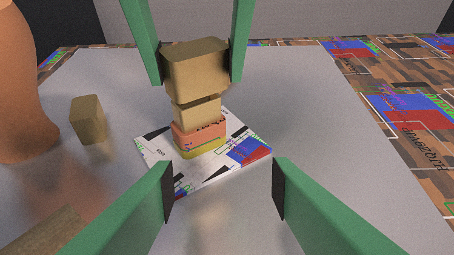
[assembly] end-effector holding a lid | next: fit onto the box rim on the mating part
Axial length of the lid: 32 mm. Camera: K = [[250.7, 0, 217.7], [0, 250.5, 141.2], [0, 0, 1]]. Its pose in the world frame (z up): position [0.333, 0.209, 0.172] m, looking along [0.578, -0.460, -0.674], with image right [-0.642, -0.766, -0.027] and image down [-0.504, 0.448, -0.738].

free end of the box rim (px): (196, 98)
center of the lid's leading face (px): (197, 88)
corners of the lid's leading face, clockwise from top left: (163, 89), (214, 74), (231, 88), (177, 106)
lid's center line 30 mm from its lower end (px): (194, 50)
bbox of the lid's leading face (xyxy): [163, 74, 231, 106]
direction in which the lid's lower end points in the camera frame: [0.00, 0.72, 0.69]
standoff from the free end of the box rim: 16.2 mm
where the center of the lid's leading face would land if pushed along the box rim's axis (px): (199, 106)
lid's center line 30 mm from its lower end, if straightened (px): (193, 50)
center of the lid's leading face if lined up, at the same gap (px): (194, 81)
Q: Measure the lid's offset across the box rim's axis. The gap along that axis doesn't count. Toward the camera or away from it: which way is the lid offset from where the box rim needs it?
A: Toward
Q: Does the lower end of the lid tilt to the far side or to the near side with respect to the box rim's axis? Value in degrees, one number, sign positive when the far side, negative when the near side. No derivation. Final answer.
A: 2
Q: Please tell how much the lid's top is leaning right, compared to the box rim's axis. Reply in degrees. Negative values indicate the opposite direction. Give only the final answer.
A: 1
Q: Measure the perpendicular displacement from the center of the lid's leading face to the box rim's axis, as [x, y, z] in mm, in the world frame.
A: [11.4, -5.2, 0.0]
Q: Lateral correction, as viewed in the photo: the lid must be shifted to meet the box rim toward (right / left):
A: Left
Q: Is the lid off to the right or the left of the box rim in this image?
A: The right
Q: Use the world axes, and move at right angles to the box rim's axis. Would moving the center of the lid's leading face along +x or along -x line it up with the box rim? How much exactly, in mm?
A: +x, 11.4 mm
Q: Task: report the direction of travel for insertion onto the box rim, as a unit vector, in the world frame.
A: [0.00, 0.00, -1.00]
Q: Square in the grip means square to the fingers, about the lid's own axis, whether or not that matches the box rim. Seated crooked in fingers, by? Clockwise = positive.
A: -29°
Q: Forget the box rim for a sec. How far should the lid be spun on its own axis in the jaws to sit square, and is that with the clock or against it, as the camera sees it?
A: 29 degrees with the clock
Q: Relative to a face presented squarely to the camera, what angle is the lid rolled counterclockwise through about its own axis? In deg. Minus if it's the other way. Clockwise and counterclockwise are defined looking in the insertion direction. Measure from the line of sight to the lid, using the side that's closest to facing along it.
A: 26
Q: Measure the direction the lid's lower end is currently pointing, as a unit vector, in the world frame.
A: [0.04, 0.00, -1.00]
